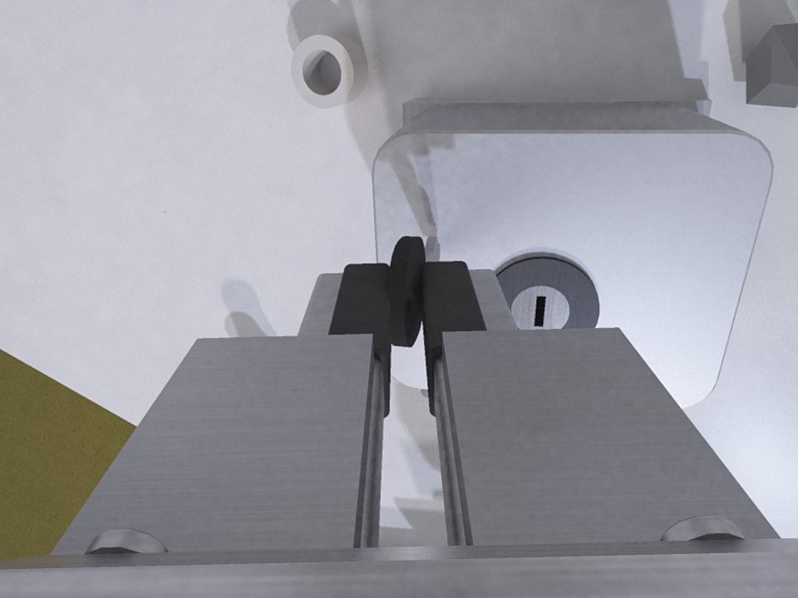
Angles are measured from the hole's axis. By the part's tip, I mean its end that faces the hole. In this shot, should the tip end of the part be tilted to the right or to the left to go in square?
It should be tilted to the left.
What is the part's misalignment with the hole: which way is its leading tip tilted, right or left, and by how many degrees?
Right, 2 degrees
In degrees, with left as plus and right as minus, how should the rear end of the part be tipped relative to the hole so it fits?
-2°
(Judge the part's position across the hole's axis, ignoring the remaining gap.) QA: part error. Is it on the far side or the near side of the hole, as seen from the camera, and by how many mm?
Near side, 16.0 mm
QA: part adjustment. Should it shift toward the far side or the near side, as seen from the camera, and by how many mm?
Far side, 16.0 mm
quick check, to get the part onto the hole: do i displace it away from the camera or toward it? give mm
away from the camera, 16.0 mm
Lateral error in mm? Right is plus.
-27.1 mm
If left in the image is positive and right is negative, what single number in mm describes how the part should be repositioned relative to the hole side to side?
-27.1 mm
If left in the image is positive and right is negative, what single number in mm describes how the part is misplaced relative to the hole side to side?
+27.1 mm
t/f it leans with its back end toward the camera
true
